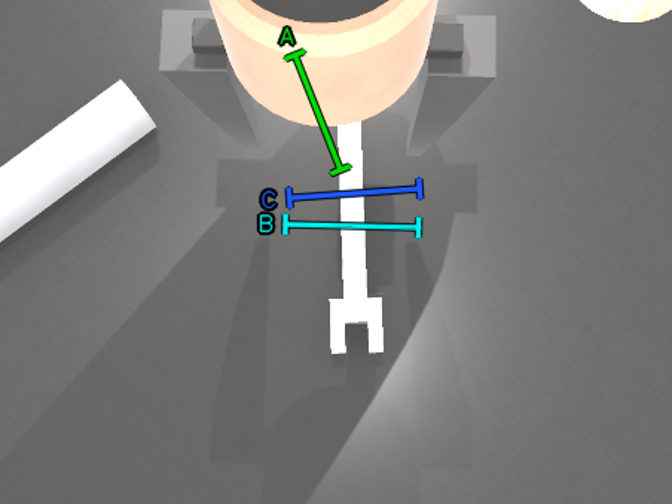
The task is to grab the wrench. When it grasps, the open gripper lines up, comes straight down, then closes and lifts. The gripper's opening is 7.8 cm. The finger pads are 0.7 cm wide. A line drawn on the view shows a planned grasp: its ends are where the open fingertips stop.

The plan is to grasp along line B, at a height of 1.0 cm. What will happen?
The fingers miss it, and close on air.
